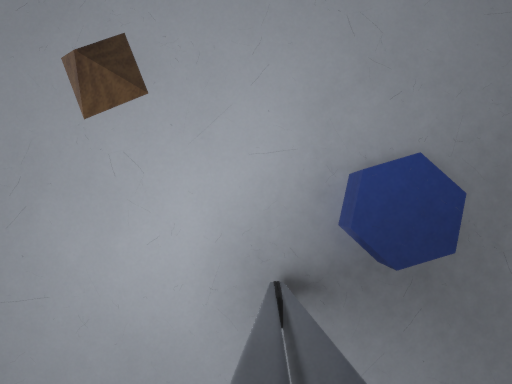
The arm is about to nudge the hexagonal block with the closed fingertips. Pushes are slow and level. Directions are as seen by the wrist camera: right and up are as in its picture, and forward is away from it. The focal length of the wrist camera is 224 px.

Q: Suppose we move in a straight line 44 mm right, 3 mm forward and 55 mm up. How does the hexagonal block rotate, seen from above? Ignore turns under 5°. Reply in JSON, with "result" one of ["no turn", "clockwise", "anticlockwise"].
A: {"result": "clockwise"}
